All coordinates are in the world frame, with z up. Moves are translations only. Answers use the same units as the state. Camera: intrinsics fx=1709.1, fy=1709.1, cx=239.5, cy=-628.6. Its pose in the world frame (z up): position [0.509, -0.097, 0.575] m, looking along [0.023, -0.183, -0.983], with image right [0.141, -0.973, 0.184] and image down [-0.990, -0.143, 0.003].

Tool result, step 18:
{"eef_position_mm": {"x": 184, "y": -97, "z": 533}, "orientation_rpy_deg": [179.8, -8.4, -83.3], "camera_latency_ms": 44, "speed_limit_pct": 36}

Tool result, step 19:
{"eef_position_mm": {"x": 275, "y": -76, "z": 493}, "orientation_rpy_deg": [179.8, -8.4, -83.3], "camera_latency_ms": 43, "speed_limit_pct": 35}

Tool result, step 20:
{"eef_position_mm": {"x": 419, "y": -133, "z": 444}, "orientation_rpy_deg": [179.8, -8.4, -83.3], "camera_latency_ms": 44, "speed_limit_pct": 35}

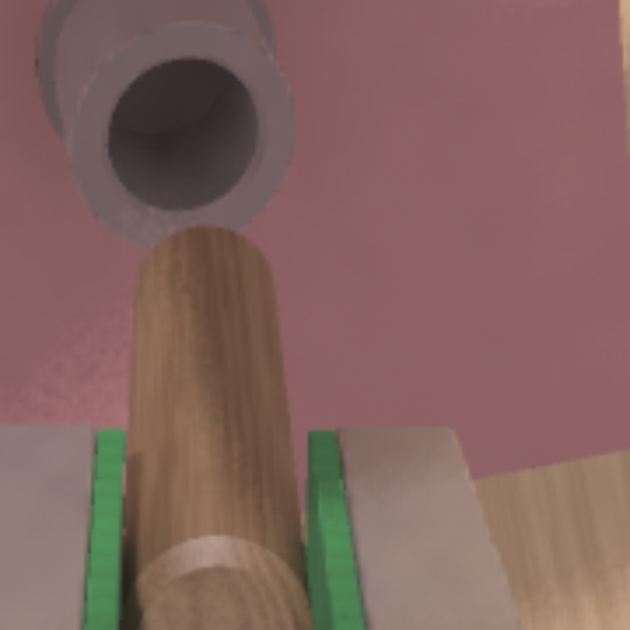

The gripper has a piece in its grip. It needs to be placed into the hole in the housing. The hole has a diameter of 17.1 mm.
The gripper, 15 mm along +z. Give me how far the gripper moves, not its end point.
{"x": 0, "y": 0, "z": 15}
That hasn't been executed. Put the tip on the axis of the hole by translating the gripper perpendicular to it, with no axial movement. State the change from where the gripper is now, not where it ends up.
{"x": 8, "y": 1, "z": 0}
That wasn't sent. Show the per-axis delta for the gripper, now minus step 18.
{"x": 235, "y": -36, "z": -89}
